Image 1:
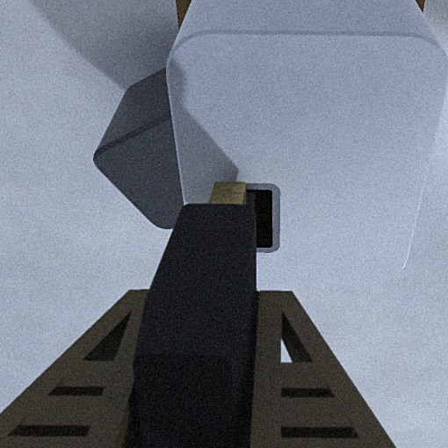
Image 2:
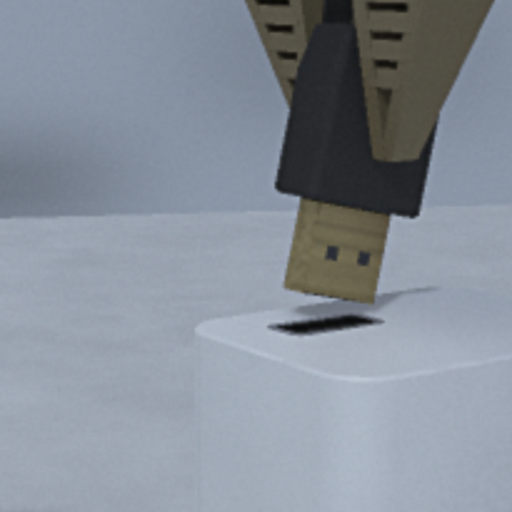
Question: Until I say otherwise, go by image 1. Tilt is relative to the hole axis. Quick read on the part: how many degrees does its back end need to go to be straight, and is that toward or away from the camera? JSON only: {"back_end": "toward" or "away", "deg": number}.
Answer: {"back_end": "away", "deg": 14}
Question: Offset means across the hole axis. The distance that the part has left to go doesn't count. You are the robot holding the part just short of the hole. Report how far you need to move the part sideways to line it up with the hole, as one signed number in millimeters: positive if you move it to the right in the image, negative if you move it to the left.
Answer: +3.8 mm
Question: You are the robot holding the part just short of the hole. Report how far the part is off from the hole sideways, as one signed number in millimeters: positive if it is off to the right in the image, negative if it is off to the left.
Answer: -3.8 mm
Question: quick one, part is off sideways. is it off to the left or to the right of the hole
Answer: to the left
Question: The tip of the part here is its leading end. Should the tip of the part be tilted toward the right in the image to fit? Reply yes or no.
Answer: no
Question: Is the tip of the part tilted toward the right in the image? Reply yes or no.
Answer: yes
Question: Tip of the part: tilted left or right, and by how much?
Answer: Right by 2°
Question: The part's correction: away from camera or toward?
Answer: Away from the camera.
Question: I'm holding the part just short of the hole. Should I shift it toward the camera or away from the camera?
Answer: I should shift it away from the camera.
